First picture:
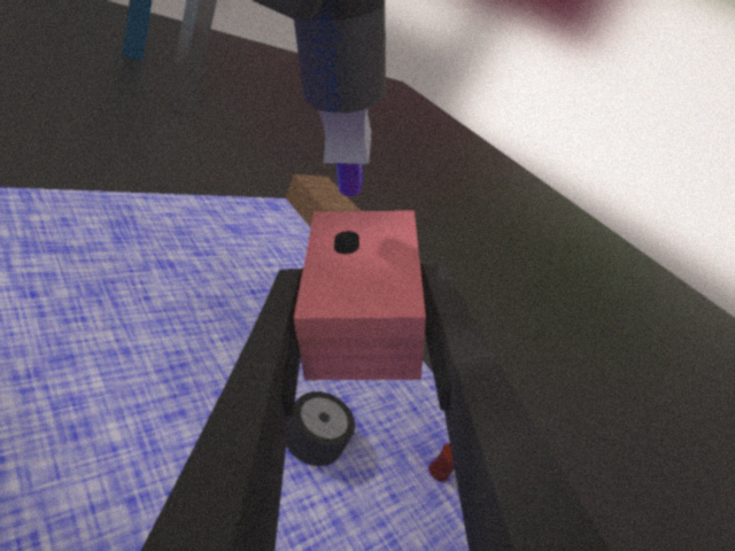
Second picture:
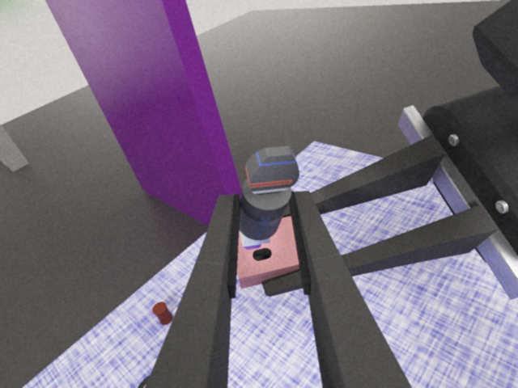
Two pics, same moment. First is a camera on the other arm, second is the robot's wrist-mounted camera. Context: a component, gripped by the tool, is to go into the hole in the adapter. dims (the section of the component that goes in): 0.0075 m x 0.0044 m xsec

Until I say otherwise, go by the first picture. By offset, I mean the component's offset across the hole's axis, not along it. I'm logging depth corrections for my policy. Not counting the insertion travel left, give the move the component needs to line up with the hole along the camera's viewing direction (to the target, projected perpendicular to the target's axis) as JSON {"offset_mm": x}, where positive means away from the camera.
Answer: {"offset_mm": -4}
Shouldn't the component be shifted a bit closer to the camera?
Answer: Yes
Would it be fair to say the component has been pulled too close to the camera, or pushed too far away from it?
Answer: pushed
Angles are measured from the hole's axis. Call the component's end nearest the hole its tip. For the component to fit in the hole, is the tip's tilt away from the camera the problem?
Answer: Yes
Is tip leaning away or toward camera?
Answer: away
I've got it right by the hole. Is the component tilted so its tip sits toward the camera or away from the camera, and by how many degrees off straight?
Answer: Tip away from the camera, 8°
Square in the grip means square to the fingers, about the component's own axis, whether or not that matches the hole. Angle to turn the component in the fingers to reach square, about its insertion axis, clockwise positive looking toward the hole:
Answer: +10°
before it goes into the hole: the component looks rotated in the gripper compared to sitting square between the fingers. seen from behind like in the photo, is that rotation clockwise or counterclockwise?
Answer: counterclockwise
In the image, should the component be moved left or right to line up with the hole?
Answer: Left
